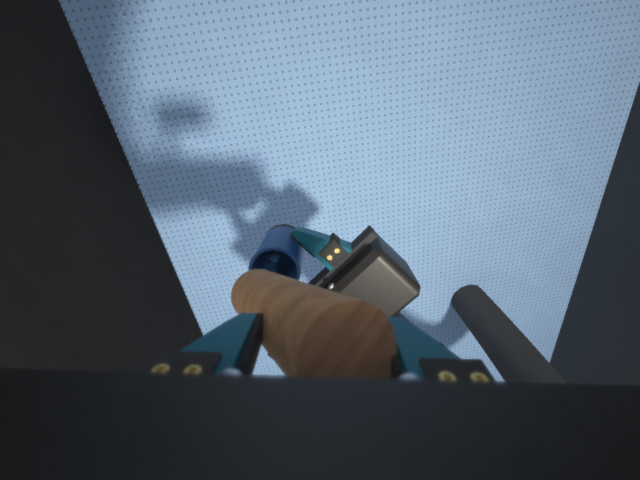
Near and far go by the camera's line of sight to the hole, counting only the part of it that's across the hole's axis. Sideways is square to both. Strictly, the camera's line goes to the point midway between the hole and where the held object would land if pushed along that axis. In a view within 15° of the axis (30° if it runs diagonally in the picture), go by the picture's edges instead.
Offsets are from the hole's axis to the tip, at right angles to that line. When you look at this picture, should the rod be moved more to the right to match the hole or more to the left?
right
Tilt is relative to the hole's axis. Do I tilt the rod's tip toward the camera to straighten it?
Yes.
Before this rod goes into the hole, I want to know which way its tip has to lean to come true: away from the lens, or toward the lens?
Toward the lens
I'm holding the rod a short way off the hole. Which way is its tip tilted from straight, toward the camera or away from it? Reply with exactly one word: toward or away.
away
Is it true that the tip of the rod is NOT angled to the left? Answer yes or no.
no
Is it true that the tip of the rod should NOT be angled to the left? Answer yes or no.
yes
